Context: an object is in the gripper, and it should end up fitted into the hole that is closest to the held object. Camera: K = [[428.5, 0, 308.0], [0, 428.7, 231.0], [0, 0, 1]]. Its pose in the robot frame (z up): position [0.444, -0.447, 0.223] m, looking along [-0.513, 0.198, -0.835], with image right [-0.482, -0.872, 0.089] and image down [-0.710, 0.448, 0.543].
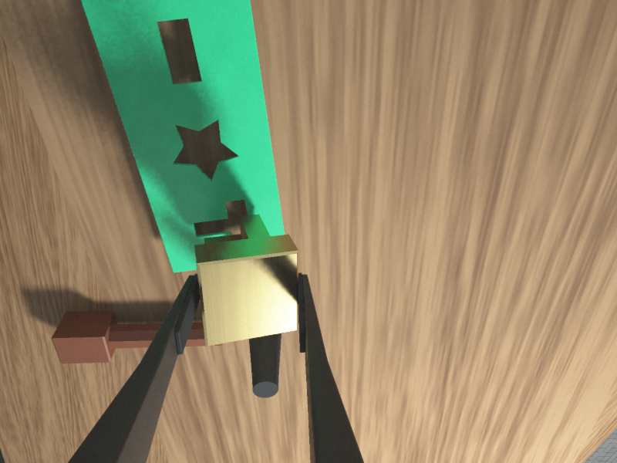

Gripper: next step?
Tilt the object's tail end 10° left and 9° away from the camera, pivoting on its leading end. Turn it 8° counterclockwise, as seen from its tail end. Shift the object 6.7 mm left and 4.2 mm toward the camera. Then guide it straight in.
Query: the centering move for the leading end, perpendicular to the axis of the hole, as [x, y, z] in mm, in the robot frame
[7.5, 2.4, 0.0]
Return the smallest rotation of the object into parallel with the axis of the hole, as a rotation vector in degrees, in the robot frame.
[-14, 0, 0]
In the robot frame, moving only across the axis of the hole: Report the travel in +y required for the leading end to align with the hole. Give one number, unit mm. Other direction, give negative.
2.4
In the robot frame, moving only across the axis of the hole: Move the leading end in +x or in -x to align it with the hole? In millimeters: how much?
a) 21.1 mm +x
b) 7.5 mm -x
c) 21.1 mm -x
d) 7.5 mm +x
d
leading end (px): (232, 241)
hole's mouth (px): (222, 226)
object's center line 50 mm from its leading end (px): (247, 289)
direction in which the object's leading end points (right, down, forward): [-0.29, -0.42, 0.86]
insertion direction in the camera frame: [-0.09, -0.54, 0.84]
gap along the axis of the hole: 7.0 mm
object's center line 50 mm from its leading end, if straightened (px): (226, 302)
